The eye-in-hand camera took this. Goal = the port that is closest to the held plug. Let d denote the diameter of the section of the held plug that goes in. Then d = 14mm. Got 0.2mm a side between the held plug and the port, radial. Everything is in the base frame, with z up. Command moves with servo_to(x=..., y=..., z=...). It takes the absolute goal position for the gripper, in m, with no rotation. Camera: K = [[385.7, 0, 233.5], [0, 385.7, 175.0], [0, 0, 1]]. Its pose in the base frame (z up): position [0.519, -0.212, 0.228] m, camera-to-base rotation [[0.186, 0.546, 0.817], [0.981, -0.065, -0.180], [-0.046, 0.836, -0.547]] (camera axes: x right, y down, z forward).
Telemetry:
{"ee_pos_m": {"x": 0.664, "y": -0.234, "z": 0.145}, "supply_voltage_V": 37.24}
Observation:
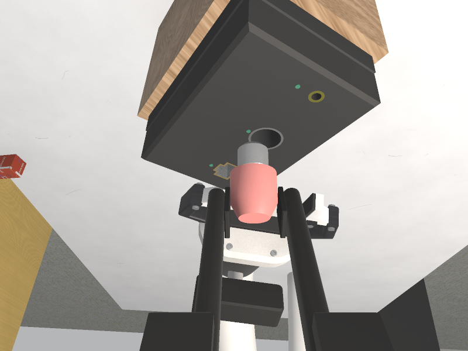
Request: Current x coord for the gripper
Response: 0.664 m
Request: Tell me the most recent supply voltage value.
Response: 37.24 V
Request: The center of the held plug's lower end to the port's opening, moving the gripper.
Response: servo_to(x=0.666, y=-0.228, z=0.139)
